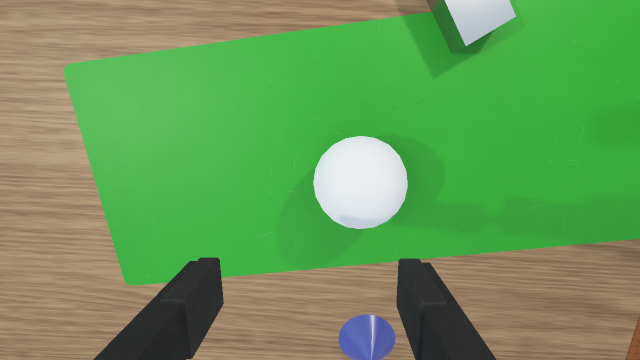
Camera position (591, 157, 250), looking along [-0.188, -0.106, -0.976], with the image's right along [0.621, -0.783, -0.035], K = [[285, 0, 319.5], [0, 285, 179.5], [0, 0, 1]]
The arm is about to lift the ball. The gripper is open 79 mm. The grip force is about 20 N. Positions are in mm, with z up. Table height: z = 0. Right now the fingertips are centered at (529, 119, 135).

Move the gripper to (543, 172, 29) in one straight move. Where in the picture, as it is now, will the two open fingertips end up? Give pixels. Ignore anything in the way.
(226, 155) and (326, 154)

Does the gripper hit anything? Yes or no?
Yes

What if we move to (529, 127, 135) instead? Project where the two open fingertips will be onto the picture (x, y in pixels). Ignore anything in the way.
(207, 271) and (383, 272)

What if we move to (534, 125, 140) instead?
(214, 272) and (399, 273)

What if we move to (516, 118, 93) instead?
(238, 258) and (368, 258)
